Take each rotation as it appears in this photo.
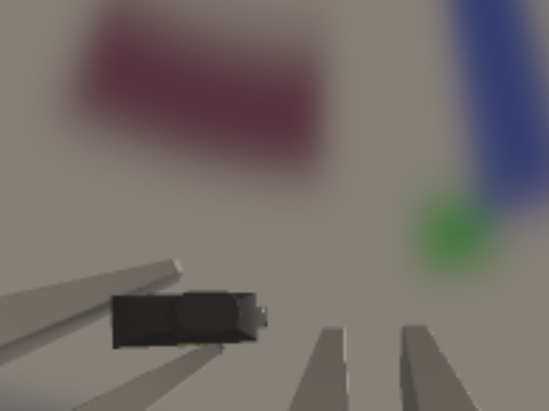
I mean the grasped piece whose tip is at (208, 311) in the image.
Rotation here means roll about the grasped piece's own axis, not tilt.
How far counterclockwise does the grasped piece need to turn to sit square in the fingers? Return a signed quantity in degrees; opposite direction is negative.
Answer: 24
